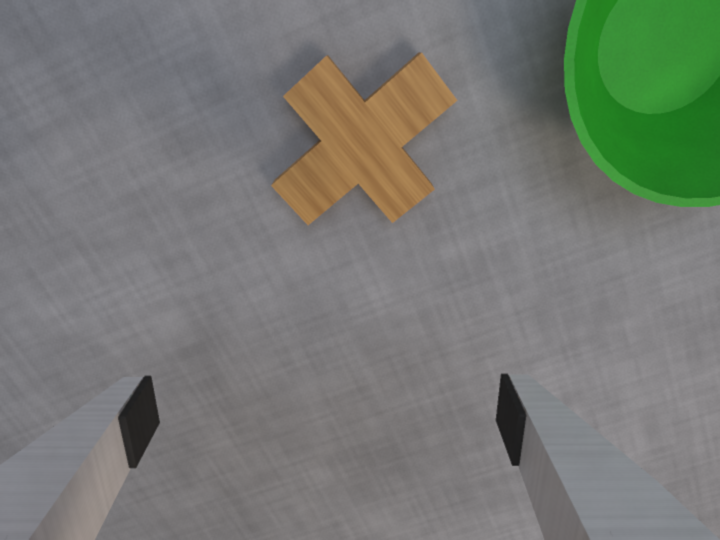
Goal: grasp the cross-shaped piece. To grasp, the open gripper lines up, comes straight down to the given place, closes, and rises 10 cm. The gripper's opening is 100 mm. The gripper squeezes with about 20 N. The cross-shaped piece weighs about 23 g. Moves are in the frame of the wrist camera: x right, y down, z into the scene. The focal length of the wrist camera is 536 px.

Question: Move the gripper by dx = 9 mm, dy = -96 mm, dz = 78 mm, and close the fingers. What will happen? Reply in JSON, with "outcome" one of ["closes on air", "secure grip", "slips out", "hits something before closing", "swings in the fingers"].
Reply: {"outcome": "secure grip"}
